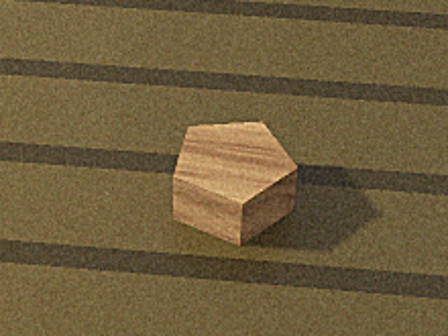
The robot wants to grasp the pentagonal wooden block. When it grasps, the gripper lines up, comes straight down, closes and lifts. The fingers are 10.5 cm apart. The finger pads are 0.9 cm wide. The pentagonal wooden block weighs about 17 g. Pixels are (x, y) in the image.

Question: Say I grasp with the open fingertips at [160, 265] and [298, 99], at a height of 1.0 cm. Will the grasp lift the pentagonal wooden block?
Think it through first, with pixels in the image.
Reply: Way in: clear.
The fingers overlap it by 1.1 cm from their tips.
Width at the pads: 4.2 cm
Once gripped, the pads press on it head-on.
Weight: about 17 g
Center of mass: [231, 179], 0.2 cm horizontally from the middle of where it's gripped
The pads can hold that.
Answer: Yes
